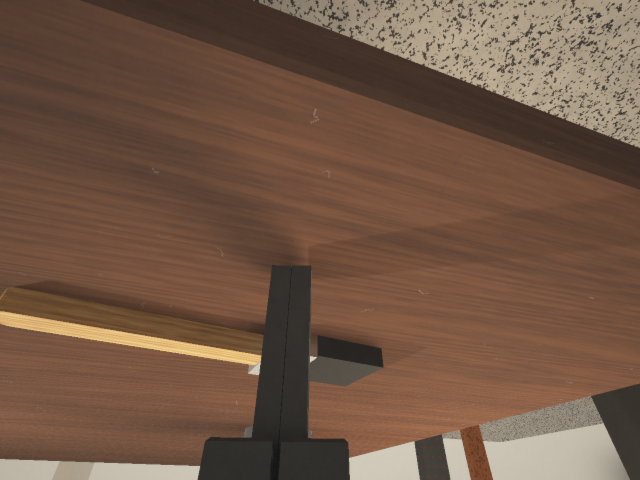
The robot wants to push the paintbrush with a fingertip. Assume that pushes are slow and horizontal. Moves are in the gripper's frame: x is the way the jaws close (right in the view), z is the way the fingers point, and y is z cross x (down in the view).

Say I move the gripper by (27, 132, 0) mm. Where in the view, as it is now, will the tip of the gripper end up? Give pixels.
(340, 378)

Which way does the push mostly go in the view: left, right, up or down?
down

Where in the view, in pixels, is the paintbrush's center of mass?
(251, 349)

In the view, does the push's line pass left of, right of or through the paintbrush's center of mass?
Right of it

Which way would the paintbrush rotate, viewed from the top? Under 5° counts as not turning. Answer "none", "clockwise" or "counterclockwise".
clockwise
